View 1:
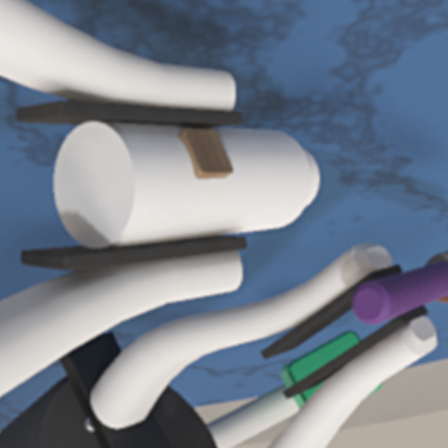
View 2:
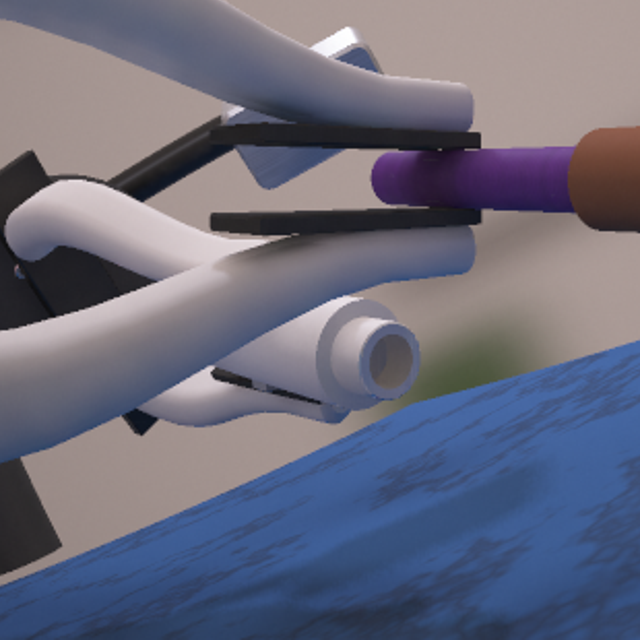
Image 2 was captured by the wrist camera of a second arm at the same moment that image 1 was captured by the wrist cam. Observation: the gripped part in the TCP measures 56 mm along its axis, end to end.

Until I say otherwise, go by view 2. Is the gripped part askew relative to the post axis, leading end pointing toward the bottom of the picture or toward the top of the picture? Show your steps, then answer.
Leading end at (391, 361)
30 mm back along its center line: (293, 339)
If it were straight, that would be at (303, 336)
The difference has a component of 4.5 px toward the bottom of the picture
At about 5.0 px/mm, that's 4.5 / 5.0 = 0.9 mm
Its tail end leans asin(0.9 / 30) = 2° that way, so its leading end points toward the top of the picture
So: Up

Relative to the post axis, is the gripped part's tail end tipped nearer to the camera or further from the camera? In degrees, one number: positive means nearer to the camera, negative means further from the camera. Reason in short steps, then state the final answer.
Leading end at (391, 361)
30 mm back along its center line: (293, 339)
If it were straight, that would be at (303, 336)
The difference has a component of 9.4 px nearer to the camera
At about 4.36 px/mm, that's 9.4 / 4.36 = 2.2 mm
Its tail end leans asin(2.2 / 30) = 4° that way, so its leading end points further from the camera
So: 4

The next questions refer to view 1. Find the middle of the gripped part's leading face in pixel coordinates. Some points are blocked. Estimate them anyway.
(292, 177)

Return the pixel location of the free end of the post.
(368, 304)

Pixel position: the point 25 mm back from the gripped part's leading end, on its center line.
(217, 181)

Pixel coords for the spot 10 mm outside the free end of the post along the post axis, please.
(346, 311)

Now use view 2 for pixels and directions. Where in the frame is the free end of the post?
(388, 178)

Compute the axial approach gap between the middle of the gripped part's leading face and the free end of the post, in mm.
0.6

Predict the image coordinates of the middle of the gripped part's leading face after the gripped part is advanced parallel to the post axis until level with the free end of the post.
(393, 362)

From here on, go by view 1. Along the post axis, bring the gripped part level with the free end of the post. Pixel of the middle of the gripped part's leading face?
(294, 177)
